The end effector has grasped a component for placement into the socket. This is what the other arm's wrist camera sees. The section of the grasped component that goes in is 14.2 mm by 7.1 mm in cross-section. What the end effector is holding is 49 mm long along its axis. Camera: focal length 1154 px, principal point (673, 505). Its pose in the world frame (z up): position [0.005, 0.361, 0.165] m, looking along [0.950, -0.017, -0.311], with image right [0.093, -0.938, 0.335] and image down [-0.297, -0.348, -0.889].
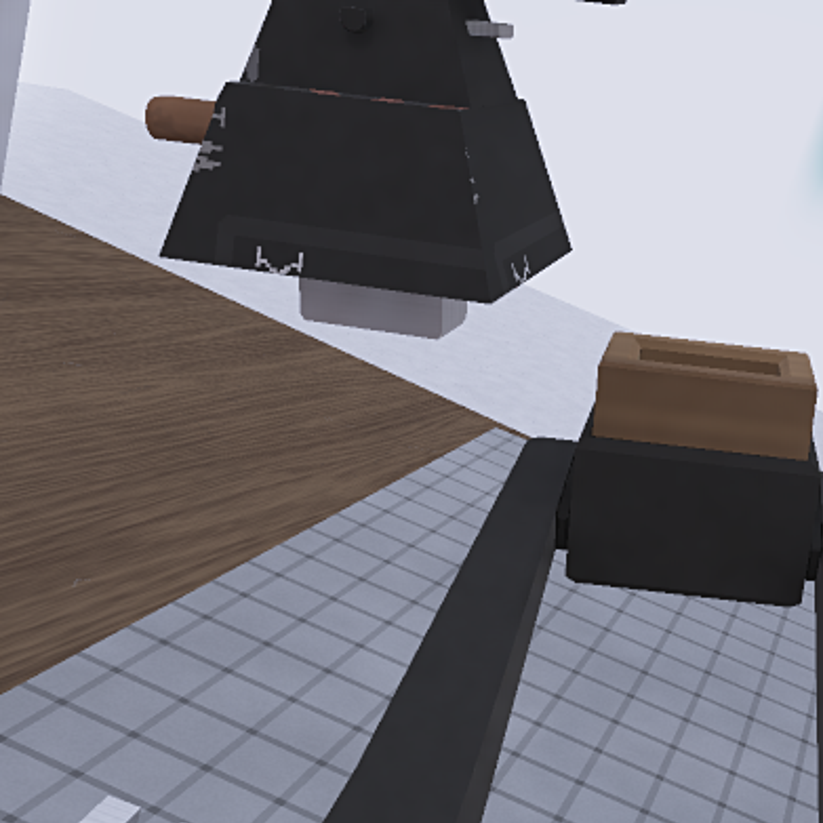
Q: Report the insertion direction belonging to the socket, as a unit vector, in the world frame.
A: [0.05, -0.23, -0.97]

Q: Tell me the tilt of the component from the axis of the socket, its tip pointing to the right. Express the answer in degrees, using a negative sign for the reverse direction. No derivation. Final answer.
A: 0

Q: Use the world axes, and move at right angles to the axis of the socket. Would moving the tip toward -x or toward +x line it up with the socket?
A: +x

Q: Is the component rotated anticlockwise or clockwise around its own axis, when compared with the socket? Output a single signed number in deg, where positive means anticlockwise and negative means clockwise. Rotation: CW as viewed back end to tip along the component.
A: -7

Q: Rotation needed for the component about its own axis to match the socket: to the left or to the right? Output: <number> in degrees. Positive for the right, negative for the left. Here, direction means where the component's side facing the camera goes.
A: 7

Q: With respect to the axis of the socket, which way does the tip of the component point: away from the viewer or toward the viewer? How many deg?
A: away, 2°

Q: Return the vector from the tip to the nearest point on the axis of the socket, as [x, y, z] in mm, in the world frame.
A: [9.4, -30.7, 7.8]

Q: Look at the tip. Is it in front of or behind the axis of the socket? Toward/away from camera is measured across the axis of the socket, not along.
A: in front

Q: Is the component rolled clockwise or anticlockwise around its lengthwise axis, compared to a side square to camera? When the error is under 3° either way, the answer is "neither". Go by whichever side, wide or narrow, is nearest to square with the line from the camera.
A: clockwise

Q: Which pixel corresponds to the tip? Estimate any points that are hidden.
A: (385, 322)

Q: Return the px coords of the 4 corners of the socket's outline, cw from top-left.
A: (641, 340), (779, 356), (782, 374), (635, 357)

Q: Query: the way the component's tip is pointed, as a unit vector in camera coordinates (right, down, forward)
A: [-0.10, 0.92, 0.39]

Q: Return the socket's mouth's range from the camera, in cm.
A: 12.2 cm

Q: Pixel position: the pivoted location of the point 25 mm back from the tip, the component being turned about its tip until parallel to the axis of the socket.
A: (389, 49)

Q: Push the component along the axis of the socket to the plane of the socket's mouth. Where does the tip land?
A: (384, 338)

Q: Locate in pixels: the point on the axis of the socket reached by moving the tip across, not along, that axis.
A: (711, 341)
